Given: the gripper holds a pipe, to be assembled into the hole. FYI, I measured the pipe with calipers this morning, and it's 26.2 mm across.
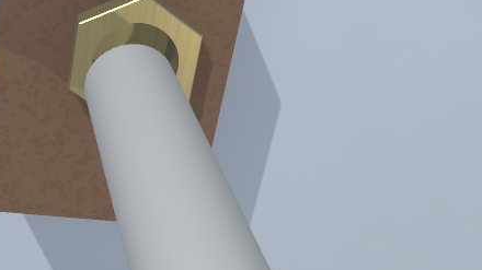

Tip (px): (129, 85)
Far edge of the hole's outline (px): (146, 101)
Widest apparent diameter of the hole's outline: 87 px
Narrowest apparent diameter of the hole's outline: 79 px
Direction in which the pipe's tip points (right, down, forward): [-0.11, -0.46, 0.88]
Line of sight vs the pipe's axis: 30 degrees
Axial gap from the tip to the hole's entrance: 15.0 mm
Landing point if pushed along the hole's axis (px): (124, 65)

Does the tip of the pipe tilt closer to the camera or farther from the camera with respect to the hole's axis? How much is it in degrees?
Closer, 5 degrees

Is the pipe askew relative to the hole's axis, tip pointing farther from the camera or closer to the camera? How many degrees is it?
Closer, 5 degrees

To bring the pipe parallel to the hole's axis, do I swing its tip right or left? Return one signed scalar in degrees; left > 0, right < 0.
-2

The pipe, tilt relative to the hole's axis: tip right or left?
Left
